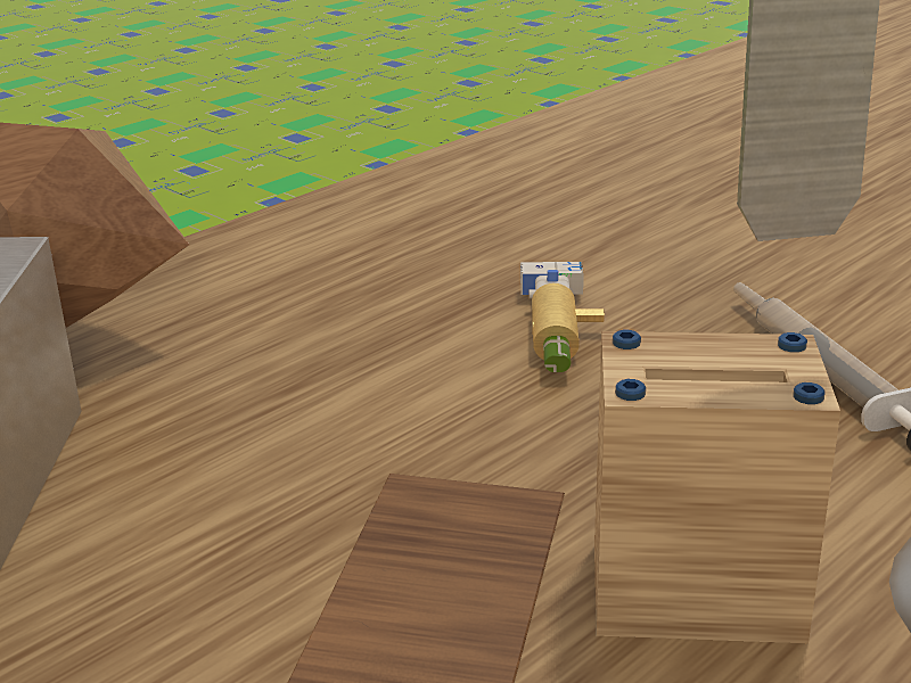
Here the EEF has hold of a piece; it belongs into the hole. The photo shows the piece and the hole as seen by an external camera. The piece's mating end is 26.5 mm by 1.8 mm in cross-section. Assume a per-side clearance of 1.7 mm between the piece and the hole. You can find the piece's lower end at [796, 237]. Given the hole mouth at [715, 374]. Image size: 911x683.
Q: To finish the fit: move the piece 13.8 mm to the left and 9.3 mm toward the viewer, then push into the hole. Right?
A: Not yet. Tilt the piece's back end 6° toward the viewer, pivoting on its bottom. Twist it 17° clockwise, as seen from its back end. Then make that move, and guide it straight in.
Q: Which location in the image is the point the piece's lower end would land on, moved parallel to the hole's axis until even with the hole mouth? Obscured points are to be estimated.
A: [782, 359]
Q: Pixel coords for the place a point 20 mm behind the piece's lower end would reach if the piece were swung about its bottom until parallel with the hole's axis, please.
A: [806, 145]
